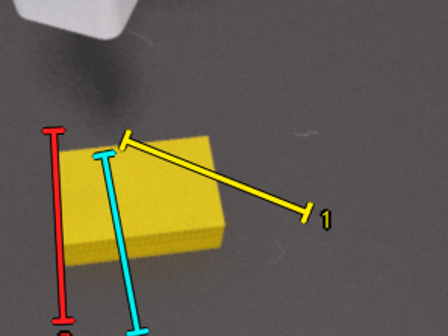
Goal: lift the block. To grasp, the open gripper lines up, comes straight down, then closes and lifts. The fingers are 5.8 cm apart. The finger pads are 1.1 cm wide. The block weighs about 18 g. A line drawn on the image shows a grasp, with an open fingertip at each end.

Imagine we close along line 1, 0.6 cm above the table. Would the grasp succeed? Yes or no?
No
